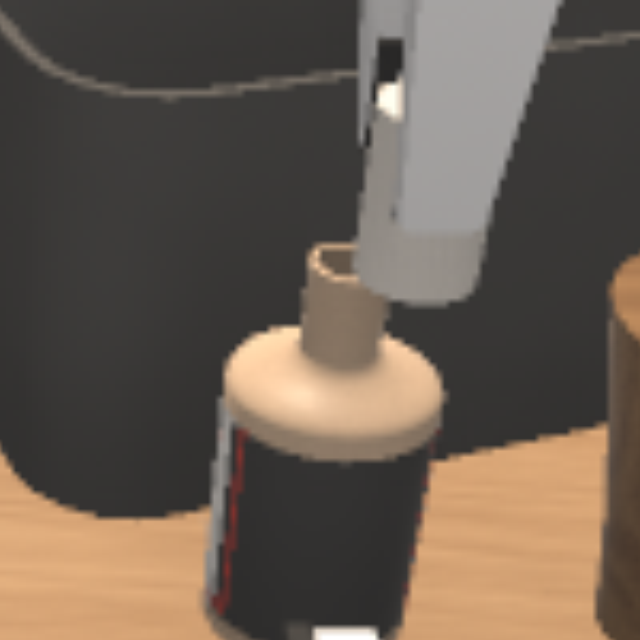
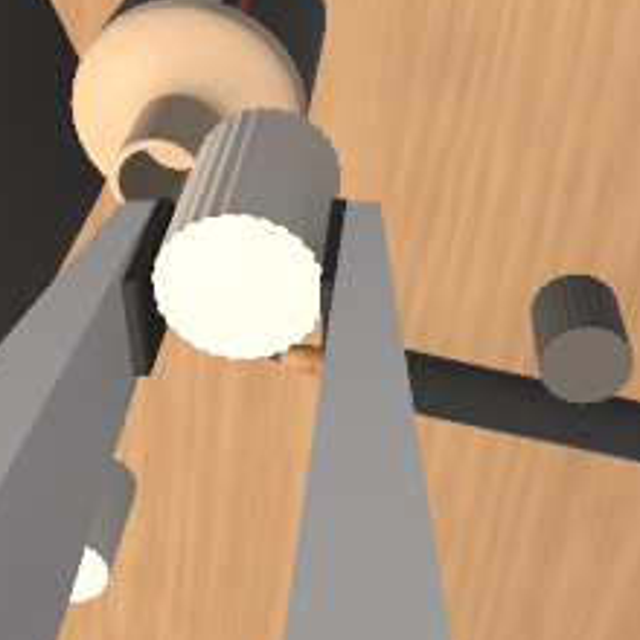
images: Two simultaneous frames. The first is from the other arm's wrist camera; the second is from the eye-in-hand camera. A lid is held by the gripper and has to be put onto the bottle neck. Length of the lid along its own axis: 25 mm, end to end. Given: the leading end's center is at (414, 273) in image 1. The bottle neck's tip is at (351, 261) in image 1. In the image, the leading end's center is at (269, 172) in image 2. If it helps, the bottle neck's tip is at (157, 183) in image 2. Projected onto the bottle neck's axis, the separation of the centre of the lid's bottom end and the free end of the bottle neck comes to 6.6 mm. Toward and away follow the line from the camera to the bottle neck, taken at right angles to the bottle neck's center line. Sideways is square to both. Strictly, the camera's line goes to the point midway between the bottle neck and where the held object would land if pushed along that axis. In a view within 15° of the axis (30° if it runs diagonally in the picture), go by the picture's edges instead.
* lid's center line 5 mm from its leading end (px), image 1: (419, 240)

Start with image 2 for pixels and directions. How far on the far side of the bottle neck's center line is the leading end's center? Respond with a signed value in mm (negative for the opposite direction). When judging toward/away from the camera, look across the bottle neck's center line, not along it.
-10

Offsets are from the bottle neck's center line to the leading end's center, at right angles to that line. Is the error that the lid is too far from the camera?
No
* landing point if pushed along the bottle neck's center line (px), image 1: (407, 314)
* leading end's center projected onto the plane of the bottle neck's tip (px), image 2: (275, 148)

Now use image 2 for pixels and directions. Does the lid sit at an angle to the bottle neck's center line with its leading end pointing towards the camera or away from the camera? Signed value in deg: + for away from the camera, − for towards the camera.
0.0
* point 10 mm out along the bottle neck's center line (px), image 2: (139, 222)
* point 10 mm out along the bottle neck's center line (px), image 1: (360, 199)
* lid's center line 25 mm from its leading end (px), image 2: (239, 288)
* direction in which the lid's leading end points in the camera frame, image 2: [0.00, -0.43, 0.90]

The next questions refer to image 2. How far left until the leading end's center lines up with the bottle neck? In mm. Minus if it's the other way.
12
